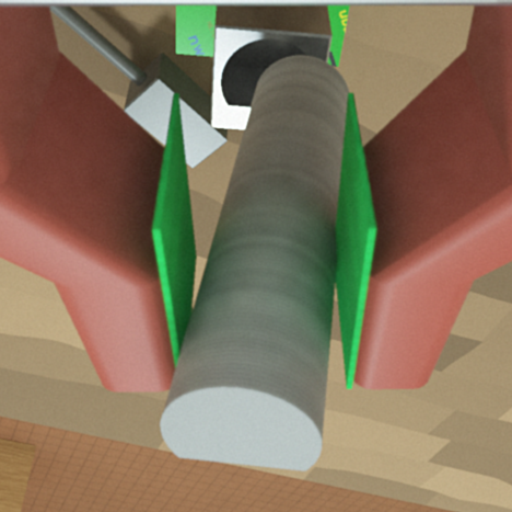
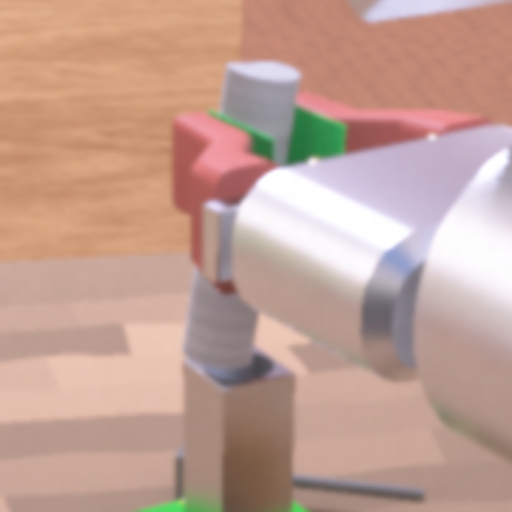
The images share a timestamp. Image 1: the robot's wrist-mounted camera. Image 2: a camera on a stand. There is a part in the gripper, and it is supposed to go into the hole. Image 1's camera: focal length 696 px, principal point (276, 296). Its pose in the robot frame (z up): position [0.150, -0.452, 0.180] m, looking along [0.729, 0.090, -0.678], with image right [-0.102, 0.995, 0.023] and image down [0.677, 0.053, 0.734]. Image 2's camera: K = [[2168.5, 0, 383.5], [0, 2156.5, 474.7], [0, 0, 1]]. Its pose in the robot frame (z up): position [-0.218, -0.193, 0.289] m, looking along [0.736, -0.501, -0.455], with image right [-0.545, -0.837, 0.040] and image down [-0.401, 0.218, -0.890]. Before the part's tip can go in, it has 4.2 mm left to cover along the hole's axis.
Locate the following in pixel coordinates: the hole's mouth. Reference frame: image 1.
(268, 84)

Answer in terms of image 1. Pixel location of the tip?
(302, 101)

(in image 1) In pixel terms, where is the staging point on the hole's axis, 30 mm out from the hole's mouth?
(271, 184)

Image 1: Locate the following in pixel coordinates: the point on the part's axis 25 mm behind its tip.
(288, 179)

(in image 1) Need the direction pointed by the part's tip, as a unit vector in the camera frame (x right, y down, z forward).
[0.12, -0.69, 0.71]

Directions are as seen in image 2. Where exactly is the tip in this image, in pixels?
(216, 354)

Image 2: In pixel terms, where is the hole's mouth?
(238, 365)

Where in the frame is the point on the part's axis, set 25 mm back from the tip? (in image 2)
(231, 262)

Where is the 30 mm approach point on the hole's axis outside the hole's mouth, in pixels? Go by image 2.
(240, 255)

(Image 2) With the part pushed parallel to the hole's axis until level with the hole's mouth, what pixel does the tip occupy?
(216, 369)

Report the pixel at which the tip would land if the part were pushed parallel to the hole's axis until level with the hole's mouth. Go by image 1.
(301, 89)

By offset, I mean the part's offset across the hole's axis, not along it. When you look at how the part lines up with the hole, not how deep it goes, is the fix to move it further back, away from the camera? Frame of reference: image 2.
Yes

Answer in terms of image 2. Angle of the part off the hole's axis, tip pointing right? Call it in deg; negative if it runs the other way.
-8.3

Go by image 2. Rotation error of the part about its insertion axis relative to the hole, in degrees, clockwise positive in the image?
-5.5

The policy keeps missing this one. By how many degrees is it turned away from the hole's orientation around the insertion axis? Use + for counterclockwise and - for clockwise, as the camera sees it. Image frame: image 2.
5.5°

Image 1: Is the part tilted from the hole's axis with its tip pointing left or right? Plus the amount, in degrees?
7.8° right

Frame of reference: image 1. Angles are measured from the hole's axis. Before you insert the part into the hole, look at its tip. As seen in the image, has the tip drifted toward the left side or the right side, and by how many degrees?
The right side, 7.8 degrees
